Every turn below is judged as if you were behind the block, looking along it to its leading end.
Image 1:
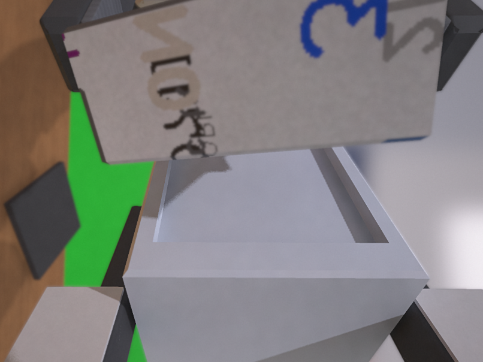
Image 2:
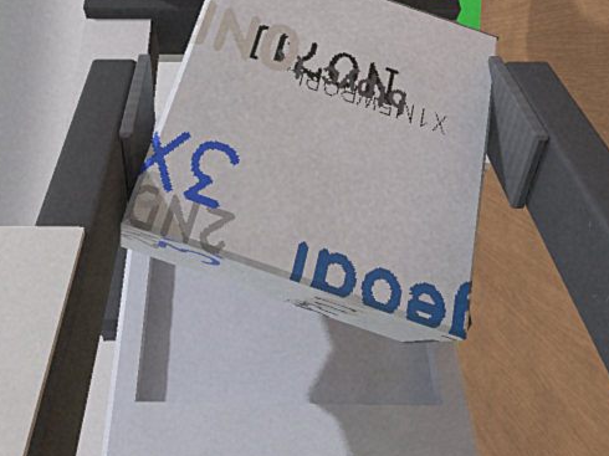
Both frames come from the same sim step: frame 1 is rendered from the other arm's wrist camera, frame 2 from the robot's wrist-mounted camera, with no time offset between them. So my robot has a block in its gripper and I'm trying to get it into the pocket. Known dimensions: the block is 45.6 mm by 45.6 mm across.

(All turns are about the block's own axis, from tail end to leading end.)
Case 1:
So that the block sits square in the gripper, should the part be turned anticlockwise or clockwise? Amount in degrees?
16° anticlockwise

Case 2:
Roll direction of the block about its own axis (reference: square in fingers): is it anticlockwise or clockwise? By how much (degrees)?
16° clockwise
